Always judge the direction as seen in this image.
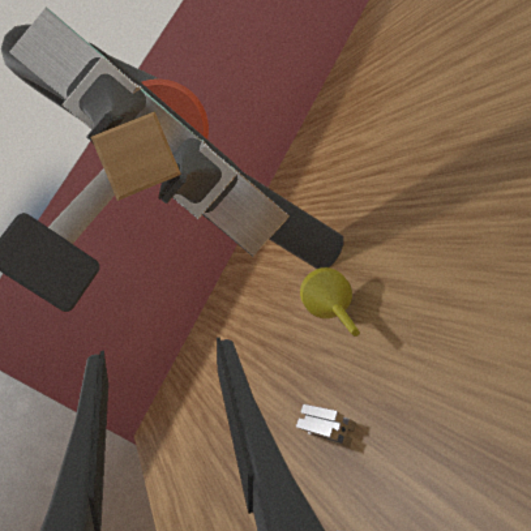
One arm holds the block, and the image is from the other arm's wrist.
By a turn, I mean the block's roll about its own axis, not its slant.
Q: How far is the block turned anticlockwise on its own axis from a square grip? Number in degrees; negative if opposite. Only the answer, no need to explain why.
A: -27
